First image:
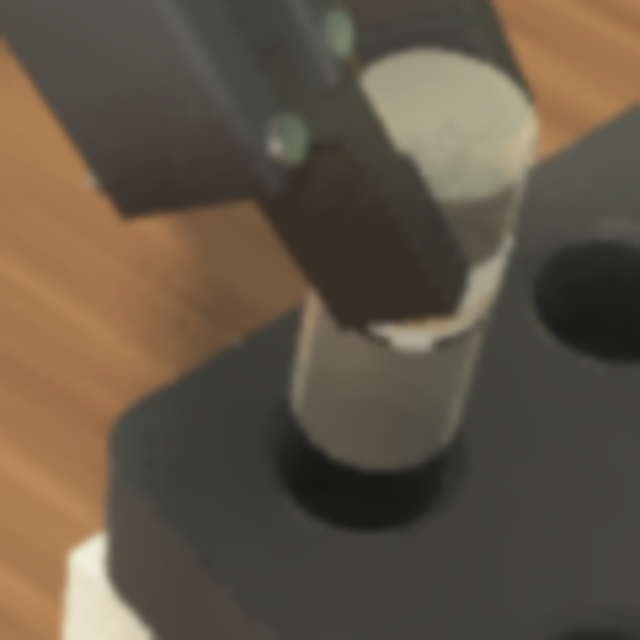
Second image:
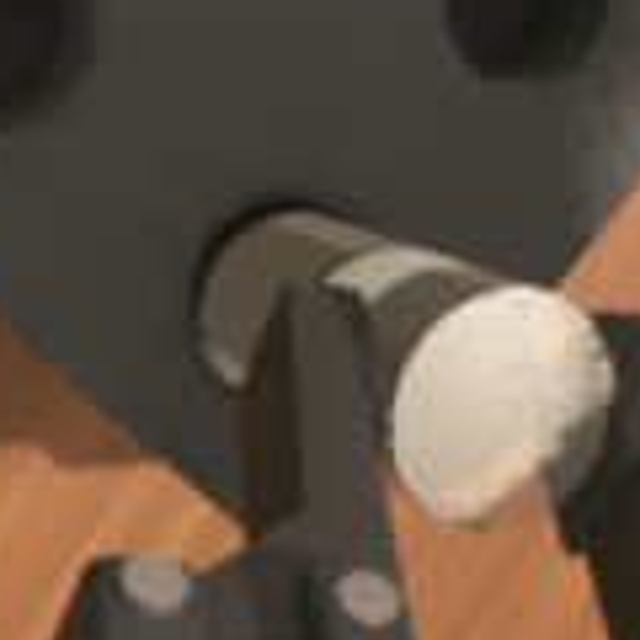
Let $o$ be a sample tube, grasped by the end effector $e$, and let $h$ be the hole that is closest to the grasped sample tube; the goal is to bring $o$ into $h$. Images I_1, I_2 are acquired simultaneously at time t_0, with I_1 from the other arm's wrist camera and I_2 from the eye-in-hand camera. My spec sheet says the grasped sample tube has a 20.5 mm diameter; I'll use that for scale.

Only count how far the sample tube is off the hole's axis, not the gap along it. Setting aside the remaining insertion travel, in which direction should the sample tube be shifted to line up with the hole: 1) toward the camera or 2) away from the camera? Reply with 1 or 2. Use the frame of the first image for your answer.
1
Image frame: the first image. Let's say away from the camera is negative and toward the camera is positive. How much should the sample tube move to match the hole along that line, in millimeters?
+2.3 mm
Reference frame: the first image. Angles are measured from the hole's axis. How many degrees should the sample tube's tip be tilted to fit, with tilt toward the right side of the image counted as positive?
2°
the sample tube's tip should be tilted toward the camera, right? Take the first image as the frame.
yes
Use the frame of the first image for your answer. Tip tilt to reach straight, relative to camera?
3° toward the camera.
